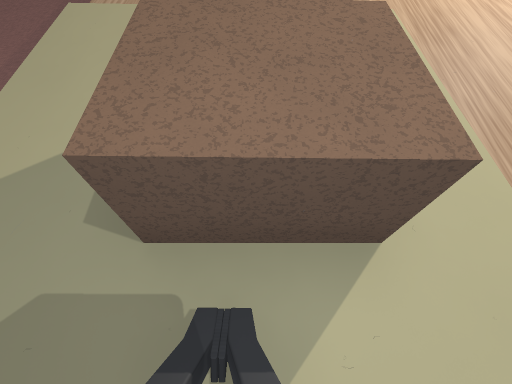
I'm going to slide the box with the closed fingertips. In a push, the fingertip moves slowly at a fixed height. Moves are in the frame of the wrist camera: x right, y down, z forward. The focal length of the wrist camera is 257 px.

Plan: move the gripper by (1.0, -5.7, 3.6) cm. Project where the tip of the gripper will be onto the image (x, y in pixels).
(249, 190)

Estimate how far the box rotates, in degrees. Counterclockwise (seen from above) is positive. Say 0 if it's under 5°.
0

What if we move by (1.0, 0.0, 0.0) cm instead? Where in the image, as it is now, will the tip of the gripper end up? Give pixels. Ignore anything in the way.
(246, 318)

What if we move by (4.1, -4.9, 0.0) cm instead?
(318, 207)
